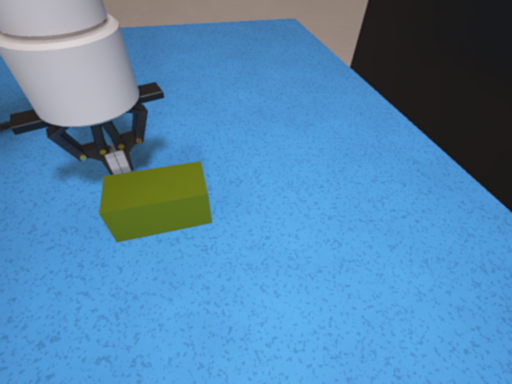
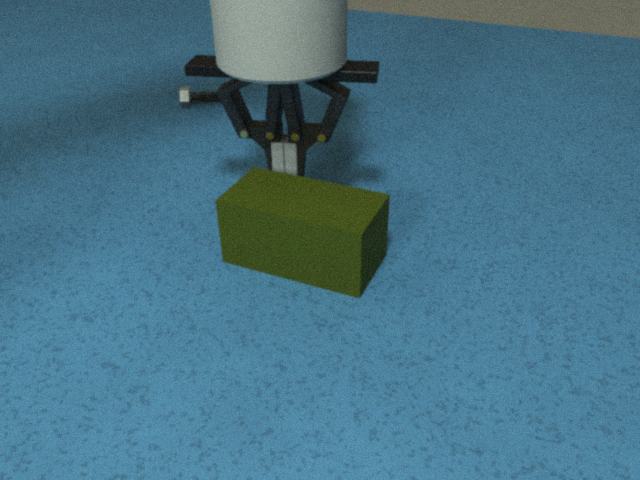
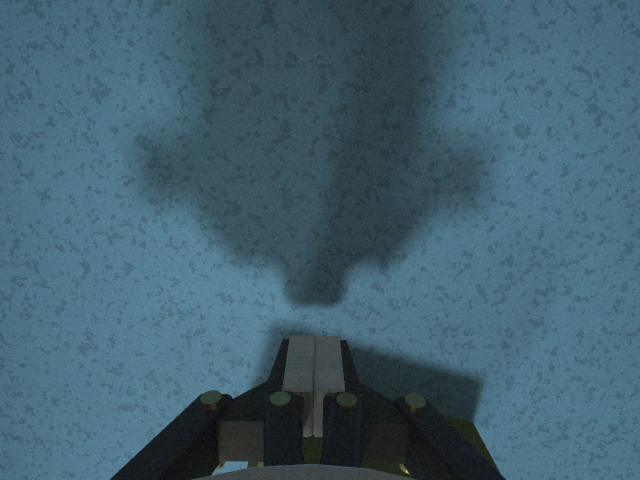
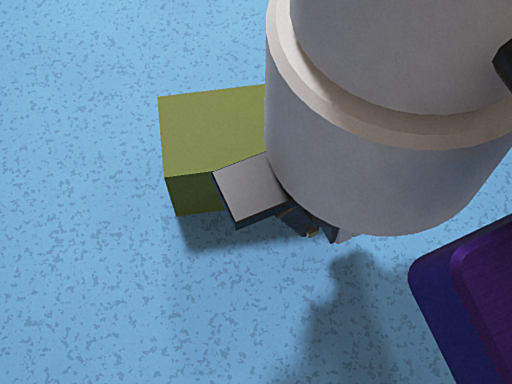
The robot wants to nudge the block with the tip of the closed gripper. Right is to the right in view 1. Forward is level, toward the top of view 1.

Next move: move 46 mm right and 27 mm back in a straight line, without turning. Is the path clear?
No.
